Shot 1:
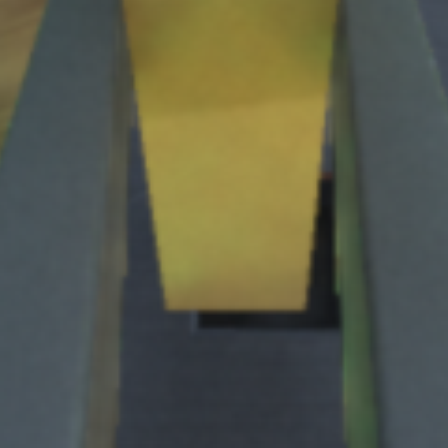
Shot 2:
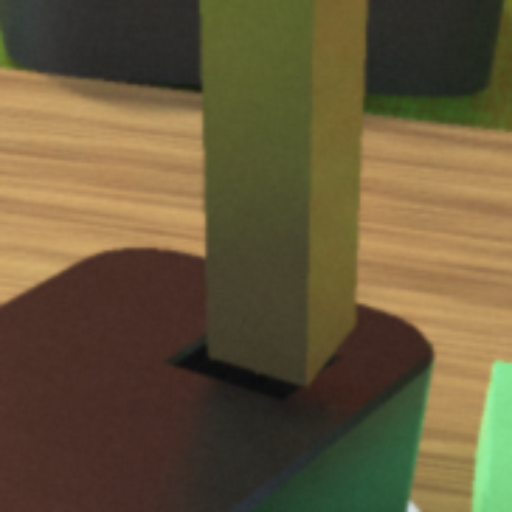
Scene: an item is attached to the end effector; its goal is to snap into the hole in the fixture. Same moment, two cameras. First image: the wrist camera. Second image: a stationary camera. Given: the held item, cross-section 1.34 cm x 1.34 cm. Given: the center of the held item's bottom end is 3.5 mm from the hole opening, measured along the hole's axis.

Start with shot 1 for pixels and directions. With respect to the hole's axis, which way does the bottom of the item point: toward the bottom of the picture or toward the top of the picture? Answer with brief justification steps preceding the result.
Bottom at [235, 245]
50 mm back along its center line: [232, 26]
If it were straight, that would be at [234, 218]
The difference has a component of 194.3 px toward the top of the picture
At about 13.8 px/mm, that's 194.3 / 13.8 = 14.1 mm
Its top leans asin(14.1 / 50) = 16° that way, so its bottom points toward the bottom of the picture
Answer: Down

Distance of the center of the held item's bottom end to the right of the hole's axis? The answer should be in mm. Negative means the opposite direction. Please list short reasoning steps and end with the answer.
Bottom at [235, 245], hole at [273, 253]
Gap along the axis ≈ 3.5 mm
Pushed straight in, it lands at [235, 246]
Its miss has a component of 38.1 px to the left
Scale that way ≈ 9.89 px/mm
Offset = 38.1 / 9.89 = 3.9 mm
Answer: -3.9
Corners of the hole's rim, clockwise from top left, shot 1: [199, 176], [349, 178], [349, 331], [196, 328]
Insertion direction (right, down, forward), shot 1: [0.00, 0.15, 0.99]
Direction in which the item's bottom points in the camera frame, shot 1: [0.01, 0.43, 0.90]
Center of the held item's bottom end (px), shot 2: [281, 344]
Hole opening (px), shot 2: [252, 359]
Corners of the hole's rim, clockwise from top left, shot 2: [169, 362], [227, 324], [334, 357], [280, 397]
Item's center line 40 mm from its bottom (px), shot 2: [284, 56]
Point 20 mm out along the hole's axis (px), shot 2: [273, 206]
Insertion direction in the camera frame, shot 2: [-0.08, 0.85, 0.53]
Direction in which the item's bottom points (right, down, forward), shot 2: [0.06, 0.69, 0.72]
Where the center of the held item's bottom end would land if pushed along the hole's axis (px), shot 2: [278, 370]
